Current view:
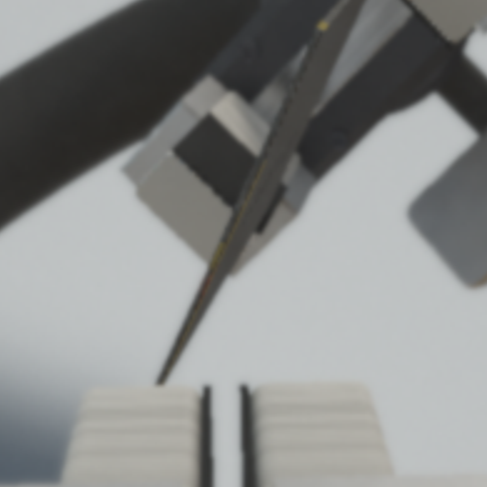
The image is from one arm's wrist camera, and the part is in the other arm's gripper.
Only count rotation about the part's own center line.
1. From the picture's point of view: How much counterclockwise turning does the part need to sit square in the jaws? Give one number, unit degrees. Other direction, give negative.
-19
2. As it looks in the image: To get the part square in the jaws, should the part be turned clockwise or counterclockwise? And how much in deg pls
19° clockwise
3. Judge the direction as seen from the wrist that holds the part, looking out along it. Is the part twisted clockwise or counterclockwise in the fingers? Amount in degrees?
19° clockwise
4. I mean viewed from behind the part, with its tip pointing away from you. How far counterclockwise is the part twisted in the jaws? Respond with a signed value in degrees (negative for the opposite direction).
-19
